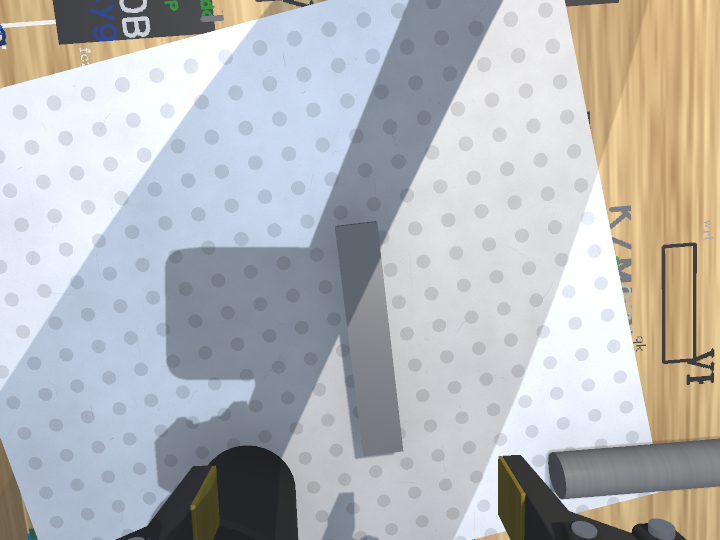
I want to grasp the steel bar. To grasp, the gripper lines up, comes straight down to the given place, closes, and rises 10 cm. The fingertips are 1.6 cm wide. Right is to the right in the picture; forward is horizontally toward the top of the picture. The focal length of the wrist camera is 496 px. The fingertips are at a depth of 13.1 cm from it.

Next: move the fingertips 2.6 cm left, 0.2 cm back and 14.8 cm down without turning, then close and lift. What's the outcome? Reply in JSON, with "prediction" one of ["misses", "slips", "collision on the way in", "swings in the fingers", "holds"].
{"prediction": "collision on the way in"}
